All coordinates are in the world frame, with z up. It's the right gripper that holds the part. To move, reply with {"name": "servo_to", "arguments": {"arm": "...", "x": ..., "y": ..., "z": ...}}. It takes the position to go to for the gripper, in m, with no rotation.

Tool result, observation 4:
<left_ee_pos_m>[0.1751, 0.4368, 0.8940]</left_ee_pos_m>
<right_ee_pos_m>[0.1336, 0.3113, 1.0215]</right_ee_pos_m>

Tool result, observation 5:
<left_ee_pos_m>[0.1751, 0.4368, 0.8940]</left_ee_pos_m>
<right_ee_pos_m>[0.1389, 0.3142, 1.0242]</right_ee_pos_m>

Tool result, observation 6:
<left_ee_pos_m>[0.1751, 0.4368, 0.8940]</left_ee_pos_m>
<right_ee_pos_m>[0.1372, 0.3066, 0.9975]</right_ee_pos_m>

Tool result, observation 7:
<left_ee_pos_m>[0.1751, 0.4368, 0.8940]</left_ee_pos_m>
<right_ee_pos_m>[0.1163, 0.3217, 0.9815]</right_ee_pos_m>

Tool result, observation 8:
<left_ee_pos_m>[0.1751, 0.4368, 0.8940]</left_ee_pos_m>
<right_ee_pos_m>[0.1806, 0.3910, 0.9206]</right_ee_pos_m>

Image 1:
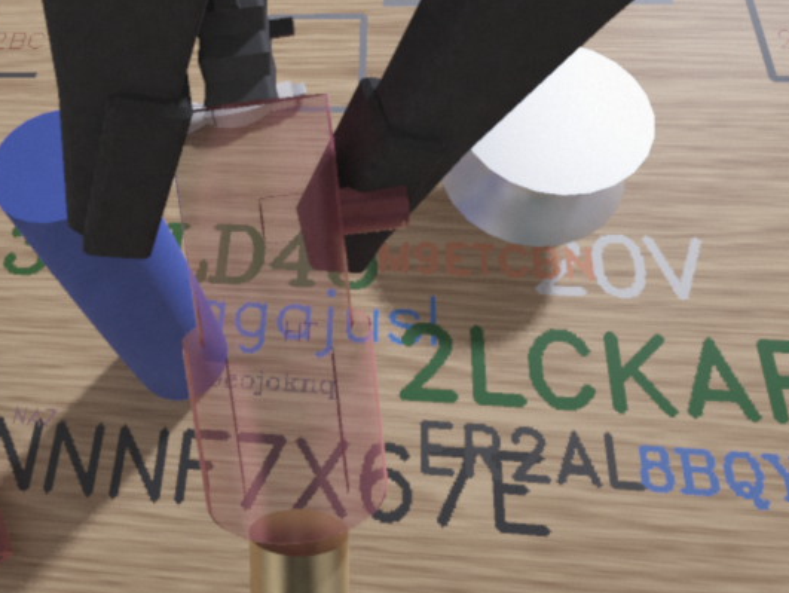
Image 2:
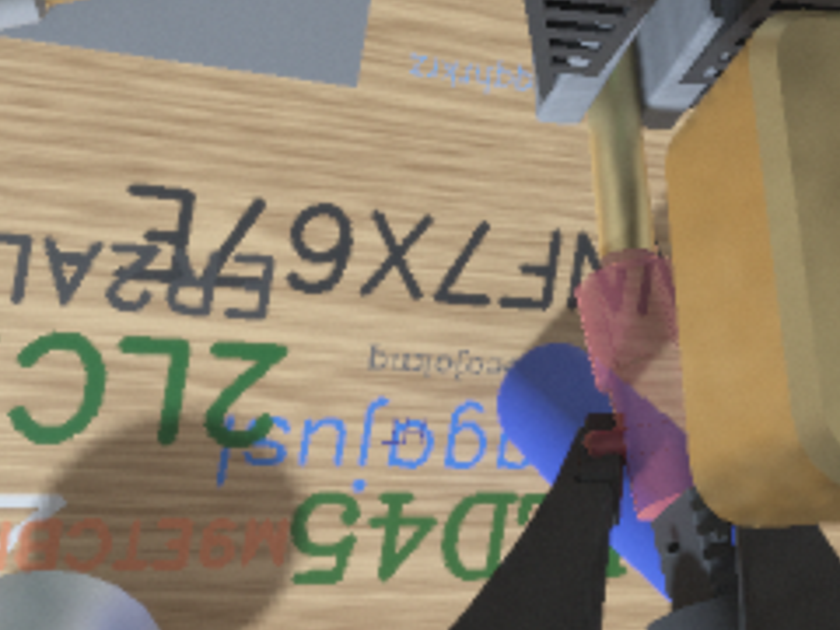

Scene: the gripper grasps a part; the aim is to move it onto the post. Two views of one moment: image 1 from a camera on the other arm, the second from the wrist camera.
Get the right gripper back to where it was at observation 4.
{"name": "servo_to", "arguments": {"arm": "right", "x": 0.1336, "y": 0.3113, "z": 1.0215}}
